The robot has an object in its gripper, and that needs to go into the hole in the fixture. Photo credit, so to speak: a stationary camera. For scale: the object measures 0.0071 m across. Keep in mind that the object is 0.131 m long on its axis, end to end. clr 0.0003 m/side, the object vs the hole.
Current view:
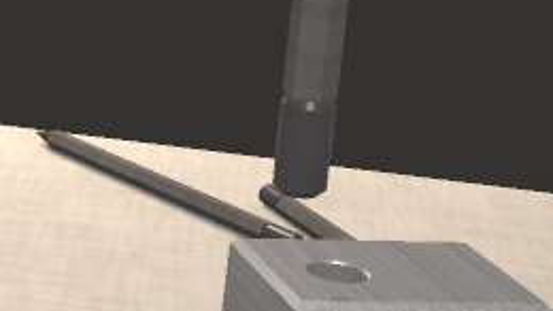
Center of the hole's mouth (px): (337, 271)
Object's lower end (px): (298, 192)
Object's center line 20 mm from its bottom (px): (315, 43)
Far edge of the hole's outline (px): (338, 262)
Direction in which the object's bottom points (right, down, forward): [-0.08, 0.98, 0.20]
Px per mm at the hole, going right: 7.9
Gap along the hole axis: 8 mm
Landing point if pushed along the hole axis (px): (291, 253)
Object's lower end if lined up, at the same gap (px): (345, 208)

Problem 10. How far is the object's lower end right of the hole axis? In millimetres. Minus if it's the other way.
-6

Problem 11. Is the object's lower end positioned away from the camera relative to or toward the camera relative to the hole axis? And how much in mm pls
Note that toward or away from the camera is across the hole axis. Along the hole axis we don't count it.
Away, 4 mm

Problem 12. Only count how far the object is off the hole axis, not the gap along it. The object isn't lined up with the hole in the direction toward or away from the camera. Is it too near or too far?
Too far

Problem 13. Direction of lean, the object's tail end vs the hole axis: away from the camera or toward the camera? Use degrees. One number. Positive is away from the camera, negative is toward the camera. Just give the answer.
-3

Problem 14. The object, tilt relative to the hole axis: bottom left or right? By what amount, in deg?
Right, 1°
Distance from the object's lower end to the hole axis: 8 mm
